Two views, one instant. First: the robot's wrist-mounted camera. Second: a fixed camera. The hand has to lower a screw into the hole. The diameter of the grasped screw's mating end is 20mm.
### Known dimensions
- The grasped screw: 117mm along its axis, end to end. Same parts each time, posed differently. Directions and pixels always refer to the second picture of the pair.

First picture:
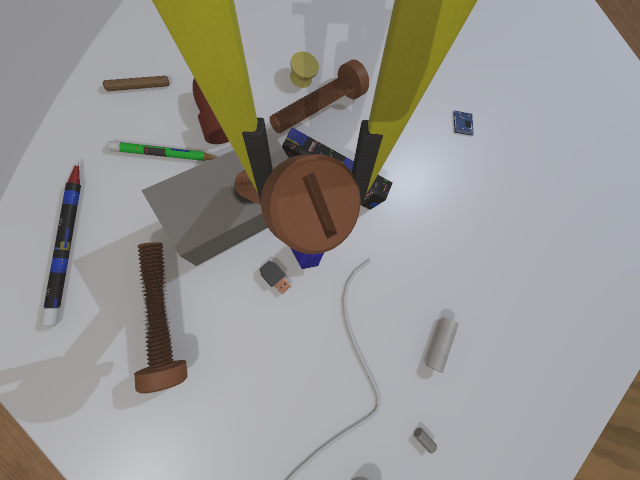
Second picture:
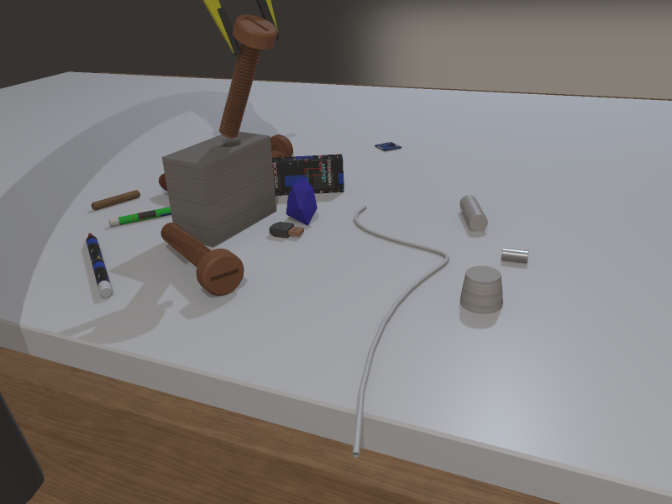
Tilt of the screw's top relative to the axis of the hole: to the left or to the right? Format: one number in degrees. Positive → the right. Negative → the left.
18
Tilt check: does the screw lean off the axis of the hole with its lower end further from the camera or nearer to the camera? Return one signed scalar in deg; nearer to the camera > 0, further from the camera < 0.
-19
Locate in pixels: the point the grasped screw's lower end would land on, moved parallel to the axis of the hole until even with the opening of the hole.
(229, 143)
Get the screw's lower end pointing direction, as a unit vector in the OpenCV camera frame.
[-0.32, 0.71, 0.62]

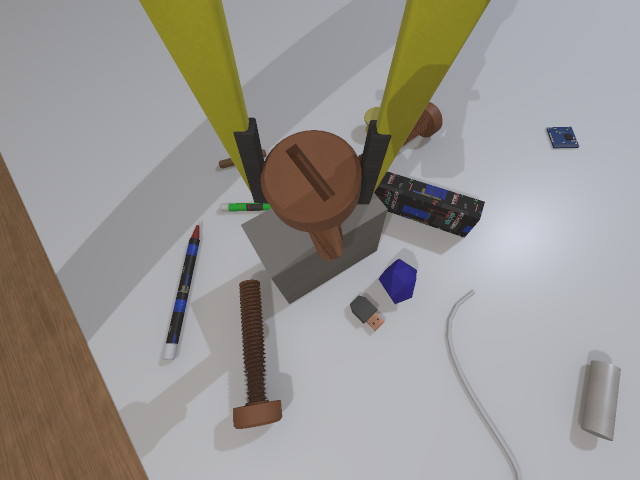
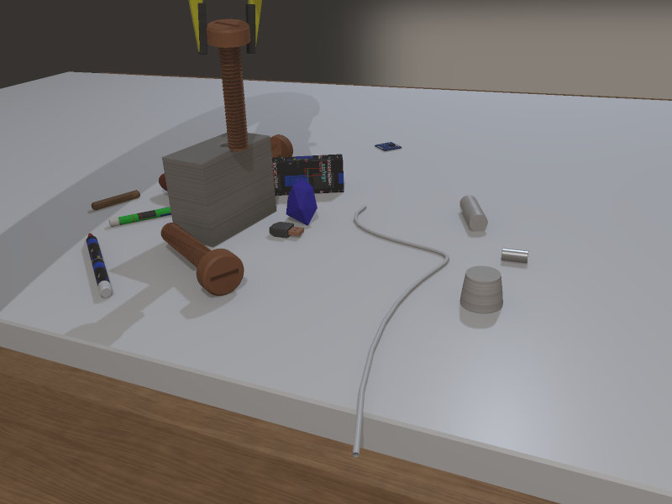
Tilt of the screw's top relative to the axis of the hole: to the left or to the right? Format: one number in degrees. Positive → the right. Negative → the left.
1
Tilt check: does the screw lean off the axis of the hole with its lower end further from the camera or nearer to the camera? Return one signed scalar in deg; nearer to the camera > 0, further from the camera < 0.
-9
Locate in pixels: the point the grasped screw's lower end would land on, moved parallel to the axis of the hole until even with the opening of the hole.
(238, 150)
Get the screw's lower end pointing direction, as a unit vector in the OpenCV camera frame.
[0.00, 0.82, 0.57]

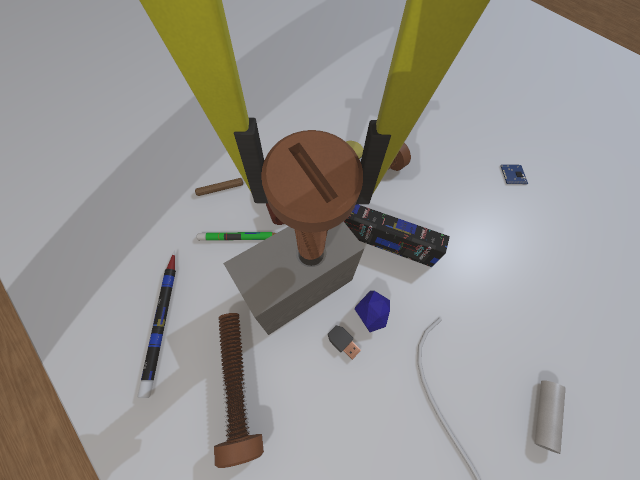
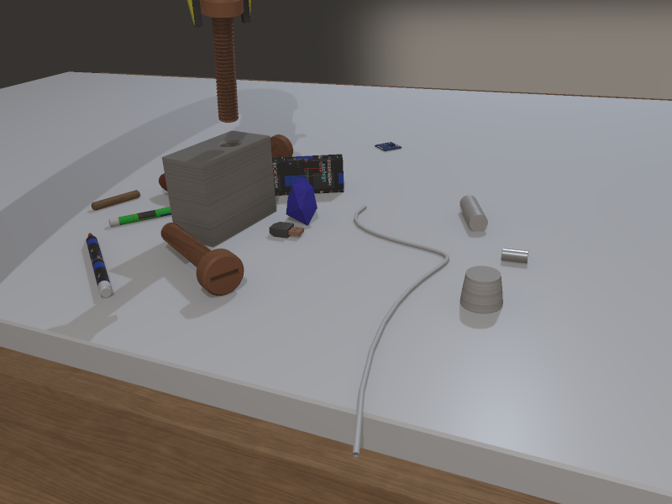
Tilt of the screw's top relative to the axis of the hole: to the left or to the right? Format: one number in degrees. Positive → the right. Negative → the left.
3
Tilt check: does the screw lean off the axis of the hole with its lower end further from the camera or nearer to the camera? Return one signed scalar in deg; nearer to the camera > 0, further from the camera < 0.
-10
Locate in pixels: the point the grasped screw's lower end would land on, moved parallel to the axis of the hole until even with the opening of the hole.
(231, 145)
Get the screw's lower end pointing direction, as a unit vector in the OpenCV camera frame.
[-0.04, 0.81, 0.58]

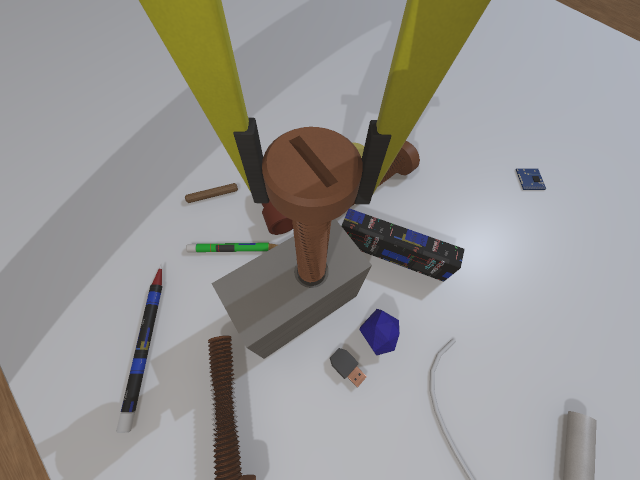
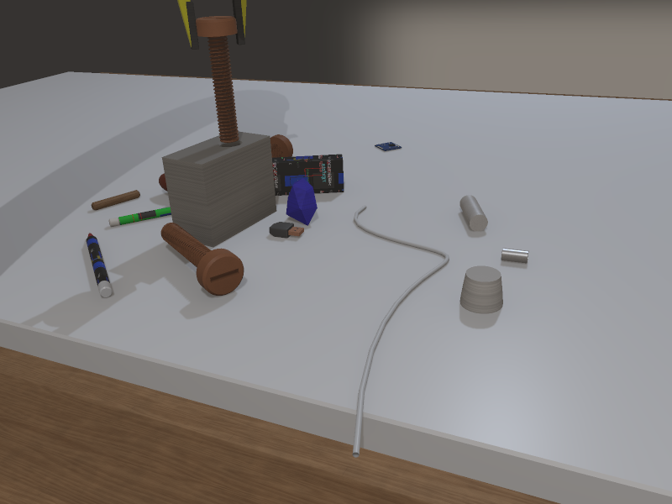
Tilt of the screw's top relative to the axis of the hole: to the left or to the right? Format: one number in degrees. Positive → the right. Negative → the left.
0
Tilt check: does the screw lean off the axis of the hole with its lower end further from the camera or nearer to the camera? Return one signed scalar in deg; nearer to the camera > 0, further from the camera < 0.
0
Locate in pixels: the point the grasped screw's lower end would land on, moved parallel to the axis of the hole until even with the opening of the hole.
(229, 143)
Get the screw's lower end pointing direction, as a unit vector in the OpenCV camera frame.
[0.04, 0.90, 0.44]

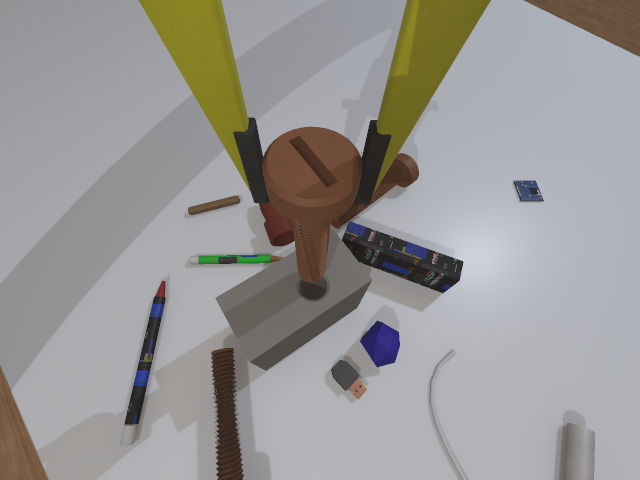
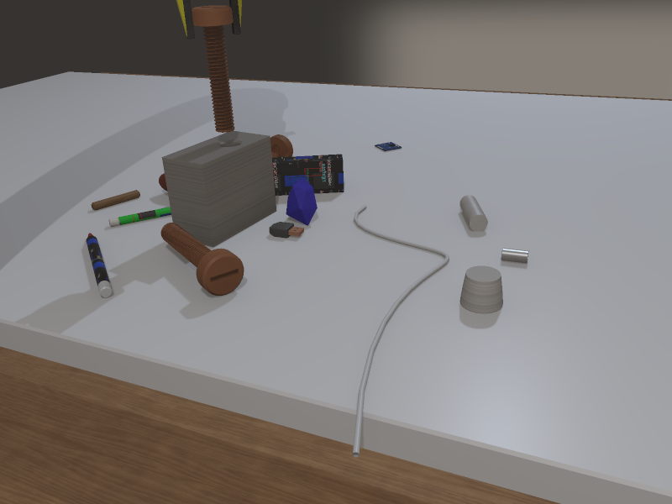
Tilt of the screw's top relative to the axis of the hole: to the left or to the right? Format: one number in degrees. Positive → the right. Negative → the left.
0
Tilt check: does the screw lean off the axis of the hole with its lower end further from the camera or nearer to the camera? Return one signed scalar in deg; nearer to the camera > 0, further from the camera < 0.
-1
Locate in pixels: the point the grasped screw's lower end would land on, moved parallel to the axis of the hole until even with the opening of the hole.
(226, 141)
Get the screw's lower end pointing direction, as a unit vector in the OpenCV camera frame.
[0.03, 0.89, 0.45]
